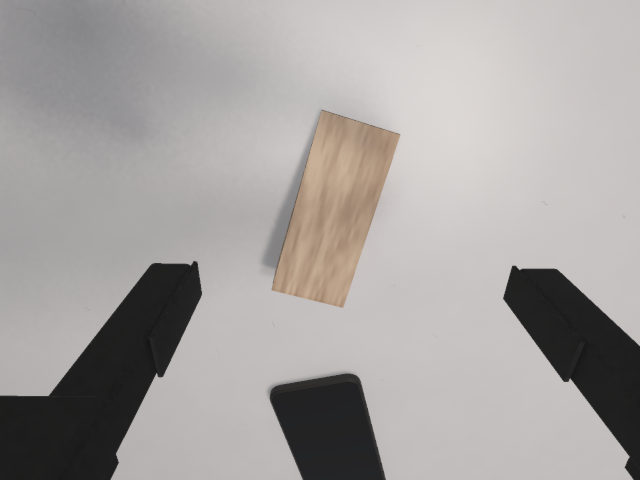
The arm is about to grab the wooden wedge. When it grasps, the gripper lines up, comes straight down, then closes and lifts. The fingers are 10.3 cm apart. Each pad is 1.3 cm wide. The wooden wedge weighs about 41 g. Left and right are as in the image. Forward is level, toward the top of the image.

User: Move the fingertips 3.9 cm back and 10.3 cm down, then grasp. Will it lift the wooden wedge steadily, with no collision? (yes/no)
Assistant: yes
